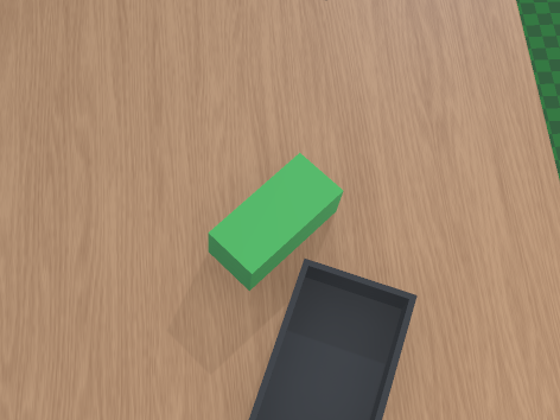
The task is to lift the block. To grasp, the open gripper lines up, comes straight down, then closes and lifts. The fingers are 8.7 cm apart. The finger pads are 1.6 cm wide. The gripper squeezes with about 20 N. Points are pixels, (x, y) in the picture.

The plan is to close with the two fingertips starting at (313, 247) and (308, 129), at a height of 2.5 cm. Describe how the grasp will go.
It slips out as the fingers close.
